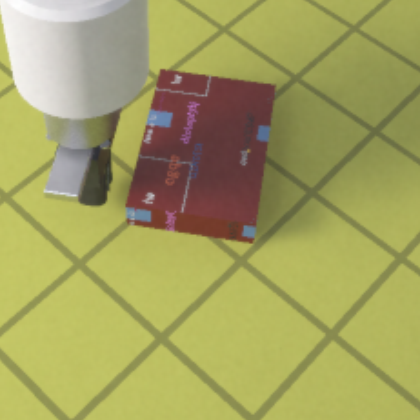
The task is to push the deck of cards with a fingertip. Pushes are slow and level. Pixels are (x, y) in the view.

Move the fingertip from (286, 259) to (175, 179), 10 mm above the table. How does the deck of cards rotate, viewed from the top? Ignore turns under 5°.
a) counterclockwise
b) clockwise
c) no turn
b
